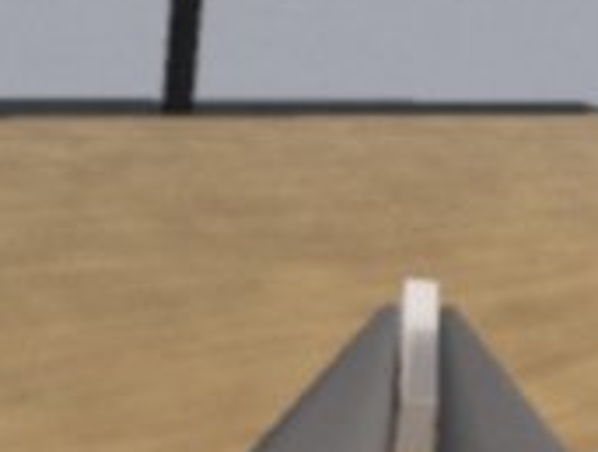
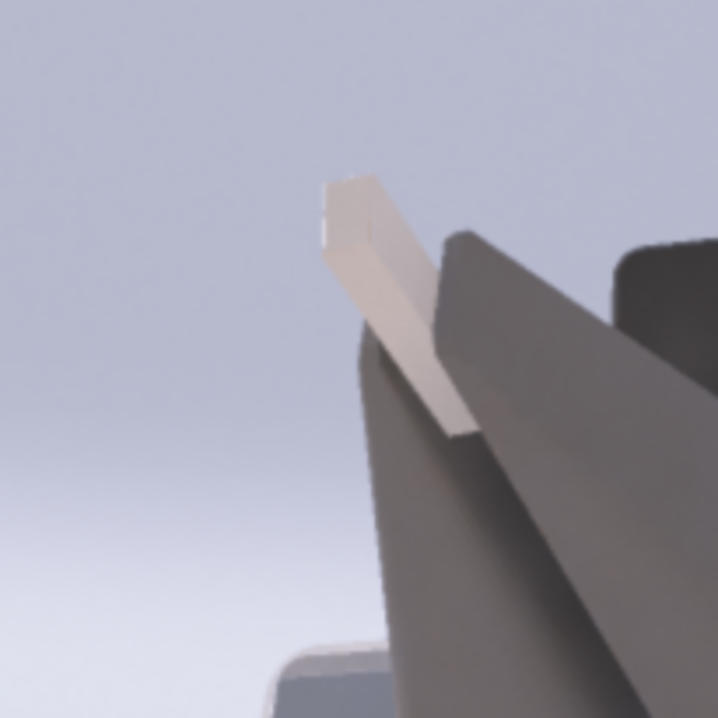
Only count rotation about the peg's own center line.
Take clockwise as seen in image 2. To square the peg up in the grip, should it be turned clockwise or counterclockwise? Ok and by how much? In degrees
clockwise, 5°
